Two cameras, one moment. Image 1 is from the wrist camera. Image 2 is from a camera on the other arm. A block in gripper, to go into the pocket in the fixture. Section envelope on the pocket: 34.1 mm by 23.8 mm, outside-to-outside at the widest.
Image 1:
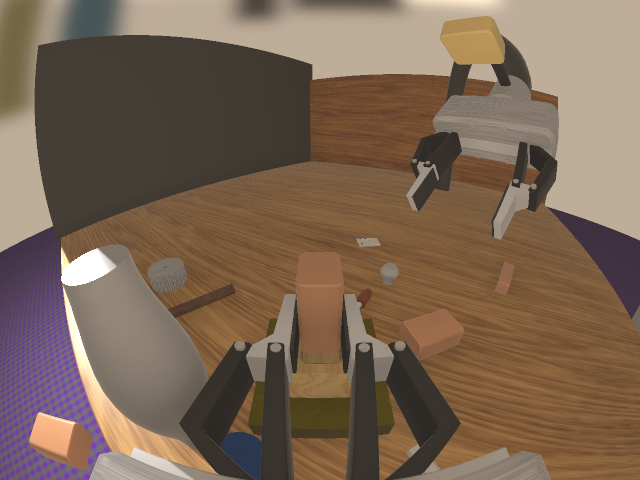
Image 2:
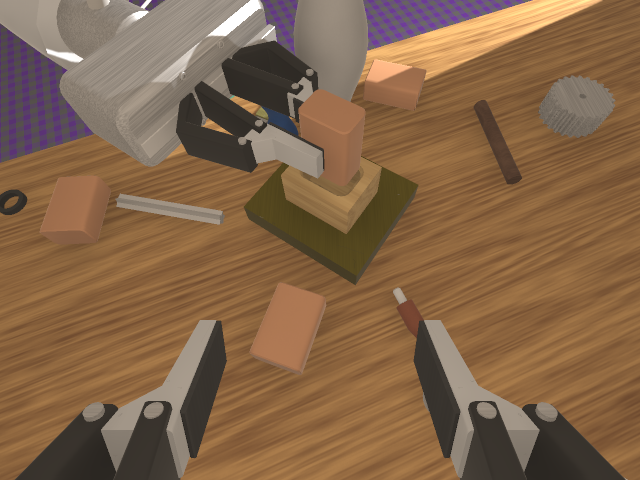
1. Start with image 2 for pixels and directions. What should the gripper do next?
It's lined up and straight, so push it straight in.
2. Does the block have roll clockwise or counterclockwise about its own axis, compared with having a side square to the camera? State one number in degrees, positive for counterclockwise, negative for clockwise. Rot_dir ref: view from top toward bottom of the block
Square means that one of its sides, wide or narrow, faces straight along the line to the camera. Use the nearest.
-34
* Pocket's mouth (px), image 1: (321, 338)
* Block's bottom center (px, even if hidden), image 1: (320, 333)
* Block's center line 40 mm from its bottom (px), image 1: (319, 277)
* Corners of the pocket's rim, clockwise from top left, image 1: (302, 319), (339, 319), (343, 360), (299, 360)
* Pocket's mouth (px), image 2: (331, 171)
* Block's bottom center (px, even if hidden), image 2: (331, 165)
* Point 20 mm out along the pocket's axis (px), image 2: (331, 150)
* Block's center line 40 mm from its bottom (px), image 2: (331, 118)
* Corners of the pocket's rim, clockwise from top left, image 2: (319, 147), (363, 170), (343, 196), (299, 172)
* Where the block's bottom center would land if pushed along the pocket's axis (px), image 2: (331, 170)
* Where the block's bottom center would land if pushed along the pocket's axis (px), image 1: (320, 338)
